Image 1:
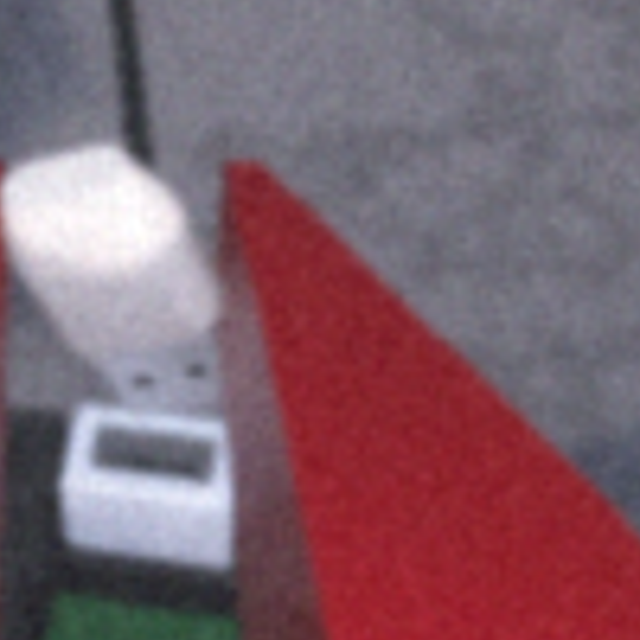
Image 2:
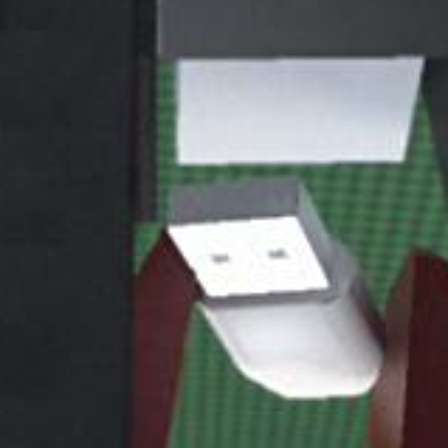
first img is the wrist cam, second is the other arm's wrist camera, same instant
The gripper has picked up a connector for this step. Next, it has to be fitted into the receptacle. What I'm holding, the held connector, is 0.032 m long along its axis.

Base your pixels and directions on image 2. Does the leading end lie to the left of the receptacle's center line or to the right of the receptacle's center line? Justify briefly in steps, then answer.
Leading end at (231, 200), receptacle at (284, 115)
Gap along the axis ≈ 12.2 mm
Pushed straight in, it lands at (237, 111)
Its miss has a component of 47.4 px to the left
Scale that way ≈ 12.31 px/mm
Offset = 47.4 / 12.31 = 3.9 mm
So: left
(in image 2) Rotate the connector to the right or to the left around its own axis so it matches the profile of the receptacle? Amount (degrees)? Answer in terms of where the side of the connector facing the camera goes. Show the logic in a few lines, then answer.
Across its leading end, its midline runs from (168, 206) to (297, 193)
Matched to the receptacle, that would run from (167, 214) to (297, 185)
So it's rolled about 8° to the left
So: right, 8 deg
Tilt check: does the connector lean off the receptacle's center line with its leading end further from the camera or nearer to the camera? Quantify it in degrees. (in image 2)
nearer, 3 deg
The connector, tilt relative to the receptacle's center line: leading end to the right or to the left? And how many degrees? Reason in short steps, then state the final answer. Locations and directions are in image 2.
Leading end at (231, 200)
30 mm back along its center line: (320, 361)
If it were straight, that would be at (220, 371)
The difference has a component of 98.3 px to the right
At about 9.74 px/mm, that's 98.3 / 9.74 = 10.1 mm
Its tail end leans asin(10.1 / 30) = 20° that way, so its leading end points to the left
So: left, 20 deg
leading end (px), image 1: (190, 390)
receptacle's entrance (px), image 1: (153, 453)
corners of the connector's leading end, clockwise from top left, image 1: (133, 383), (248, 360), (249, 398), (132, 420)
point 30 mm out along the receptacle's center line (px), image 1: (146, 280)
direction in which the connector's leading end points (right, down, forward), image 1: [0.39, 0.64, 0.66]
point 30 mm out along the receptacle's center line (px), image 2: (264, 312)
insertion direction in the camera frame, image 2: [0.00, -0.71, -0.70]
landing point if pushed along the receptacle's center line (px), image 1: (190, 454)
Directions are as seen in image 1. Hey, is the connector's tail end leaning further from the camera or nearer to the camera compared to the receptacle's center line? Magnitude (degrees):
further, 4 deg
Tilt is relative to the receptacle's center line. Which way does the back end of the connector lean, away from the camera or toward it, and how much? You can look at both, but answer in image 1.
Away from the camera, 4 degrees.
